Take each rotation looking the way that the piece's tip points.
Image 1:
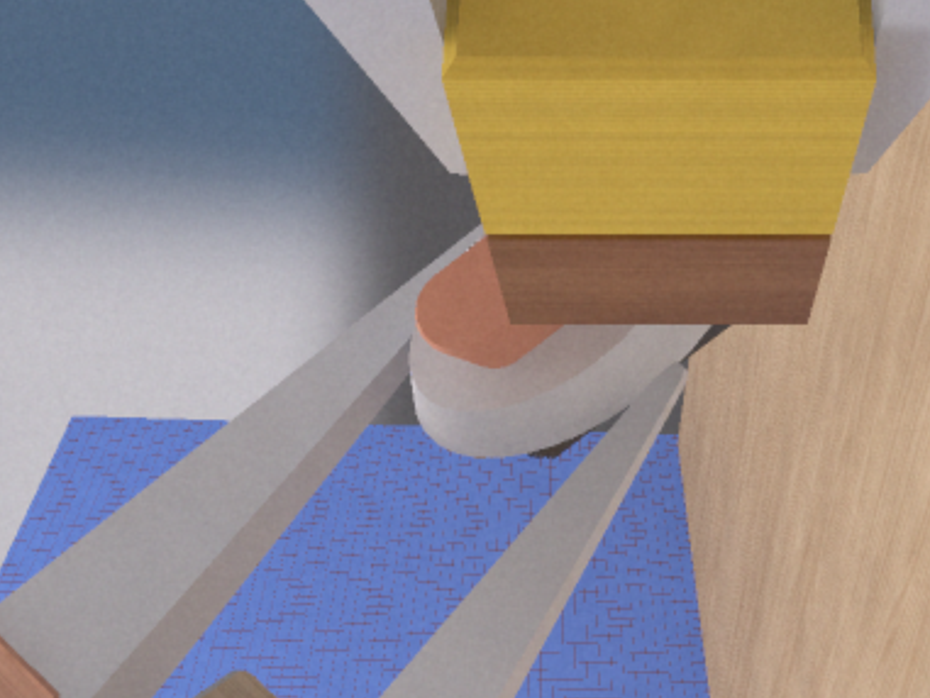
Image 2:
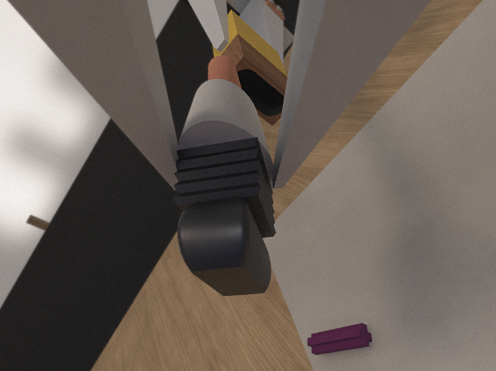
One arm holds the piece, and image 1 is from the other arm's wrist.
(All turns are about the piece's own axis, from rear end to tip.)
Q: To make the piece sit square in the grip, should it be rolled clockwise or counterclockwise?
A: Clockwise

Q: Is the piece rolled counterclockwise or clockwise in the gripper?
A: Counterclockwise
